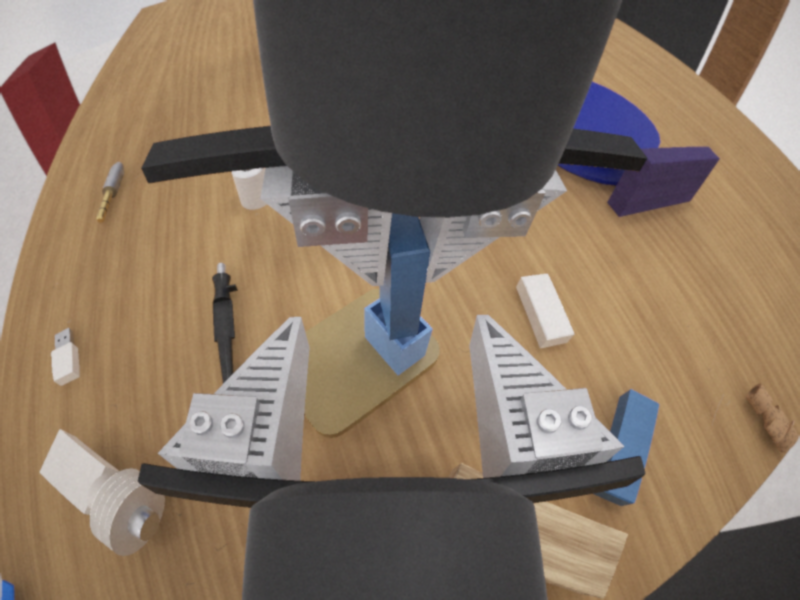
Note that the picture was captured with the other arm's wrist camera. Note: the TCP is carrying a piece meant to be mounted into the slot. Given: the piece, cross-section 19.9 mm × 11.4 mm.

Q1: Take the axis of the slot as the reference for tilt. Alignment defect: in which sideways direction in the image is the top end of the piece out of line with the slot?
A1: Left

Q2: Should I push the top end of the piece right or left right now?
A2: Right

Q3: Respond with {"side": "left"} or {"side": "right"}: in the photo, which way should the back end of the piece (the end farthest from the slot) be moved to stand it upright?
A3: {"side": "right"}

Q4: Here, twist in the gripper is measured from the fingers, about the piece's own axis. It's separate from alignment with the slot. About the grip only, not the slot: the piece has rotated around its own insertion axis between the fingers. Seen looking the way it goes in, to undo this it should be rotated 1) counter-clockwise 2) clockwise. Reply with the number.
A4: 2

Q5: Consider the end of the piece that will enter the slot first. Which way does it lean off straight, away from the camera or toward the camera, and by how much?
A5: Away from the camera, 2°

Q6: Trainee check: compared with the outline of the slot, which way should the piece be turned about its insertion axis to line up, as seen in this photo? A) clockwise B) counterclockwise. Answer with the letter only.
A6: B

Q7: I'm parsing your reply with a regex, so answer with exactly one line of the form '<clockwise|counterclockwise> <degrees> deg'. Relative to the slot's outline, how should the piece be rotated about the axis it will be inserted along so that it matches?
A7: counterclockwise 26 deg

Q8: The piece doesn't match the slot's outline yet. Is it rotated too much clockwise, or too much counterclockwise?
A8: It's rotated too much clockwise.
